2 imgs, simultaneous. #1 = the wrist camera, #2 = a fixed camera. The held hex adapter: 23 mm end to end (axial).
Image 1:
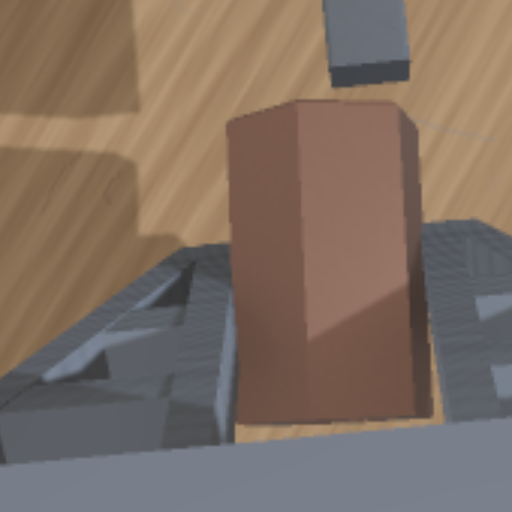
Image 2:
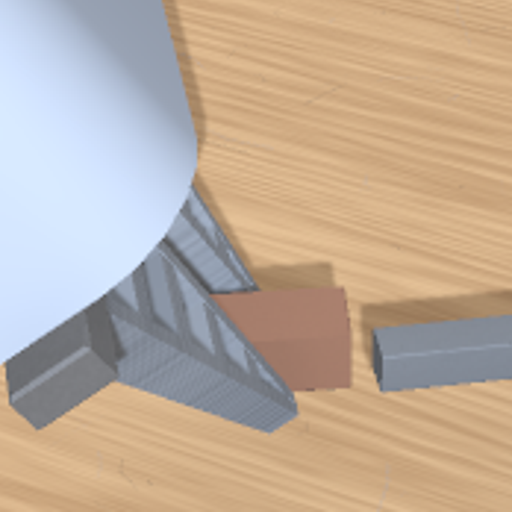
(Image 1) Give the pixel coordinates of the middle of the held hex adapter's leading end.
[323, 121]
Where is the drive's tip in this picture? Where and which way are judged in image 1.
[370, 74]
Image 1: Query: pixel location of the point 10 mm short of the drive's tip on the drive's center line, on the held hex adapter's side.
[382, 198]
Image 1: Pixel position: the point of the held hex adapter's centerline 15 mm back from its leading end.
[332, 313]
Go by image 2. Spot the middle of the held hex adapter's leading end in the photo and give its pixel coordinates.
[344, 337]
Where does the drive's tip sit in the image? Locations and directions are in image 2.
[377, 360]
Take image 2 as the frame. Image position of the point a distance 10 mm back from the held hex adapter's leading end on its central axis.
[271, 342]
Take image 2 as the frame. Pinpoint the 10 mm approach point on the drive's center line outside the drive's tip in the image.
[304, 368]
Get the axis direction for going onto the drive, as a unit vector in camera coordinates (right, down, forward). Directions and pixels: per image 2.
[0.98, -0.07, 0.16]
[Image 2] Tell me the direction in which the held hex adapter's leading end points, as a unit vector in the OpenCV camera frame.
[0.99, -0.04, 0.12]
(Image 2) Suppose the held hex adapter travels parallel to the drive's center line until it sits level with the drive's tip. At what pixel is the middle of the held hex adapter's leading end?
[371, 334]
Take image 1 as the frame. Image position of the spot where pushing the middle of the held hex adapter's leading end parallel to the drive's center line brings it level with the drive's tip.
[319, 75]
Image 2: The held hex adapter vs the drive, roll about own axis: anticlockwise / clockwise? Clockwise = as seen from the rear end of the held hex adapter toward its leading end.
Clockwise
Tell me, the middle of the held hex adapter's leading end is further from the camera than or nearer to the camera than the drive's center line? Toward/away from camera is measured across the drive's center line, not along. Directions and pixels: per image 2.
Further
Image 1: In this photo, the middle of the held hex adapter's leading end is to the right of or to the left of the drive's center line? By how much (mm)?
4 mm left
